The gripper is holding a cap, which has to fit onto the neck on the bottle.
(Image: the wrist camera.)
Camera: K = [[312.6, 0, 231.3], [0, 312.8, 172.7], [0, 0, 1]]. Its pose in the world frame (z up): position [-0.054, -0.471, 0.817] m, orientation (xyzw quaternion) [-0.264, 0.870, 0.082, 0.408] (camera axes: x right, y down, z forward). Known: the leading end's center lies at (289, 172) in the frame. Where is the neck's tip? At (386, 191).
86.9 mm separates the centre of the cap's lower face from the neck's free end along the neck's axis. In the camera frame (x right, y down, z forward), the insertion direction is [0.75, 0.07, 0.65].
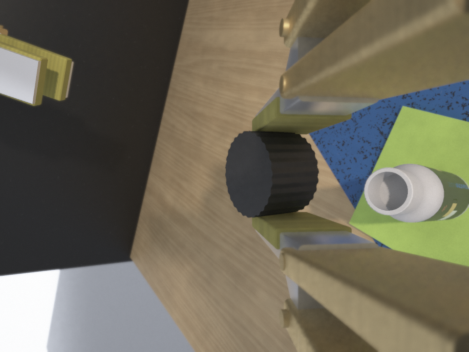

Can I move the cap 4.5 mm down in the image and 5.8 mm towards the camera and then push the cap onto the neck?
Not yet. Tilt the cap's rear end 7 degrees up in the image and 11 degrees towards the camera, pivoting on its leading end. Then make that move, and slide it straight on.
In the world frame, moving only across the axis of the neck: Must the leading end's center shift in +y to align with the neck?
yes
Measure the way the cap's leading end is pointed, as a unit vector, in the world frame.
[-0.10, -0.20, -0.98]
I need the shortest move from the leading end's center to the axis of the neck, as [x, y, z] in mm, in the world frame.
[-7.2, 1.3, 0.0]
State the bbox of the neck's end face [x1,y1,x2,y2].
[364, 168, 411, 213]
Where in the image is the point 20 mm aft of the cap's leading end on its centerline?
(251, 174)
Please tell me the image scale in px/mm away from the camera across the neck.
1.7
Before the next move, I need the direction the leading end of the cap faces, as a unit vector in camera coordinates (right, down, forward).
[0.87, -0.04, 0.50]
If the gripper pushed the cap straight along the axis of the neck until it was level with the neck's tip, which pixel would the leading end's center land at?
(378, 182)
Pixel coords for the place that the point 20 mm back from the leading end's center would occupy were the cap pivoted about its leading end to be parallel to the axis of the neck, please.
(257, 168)
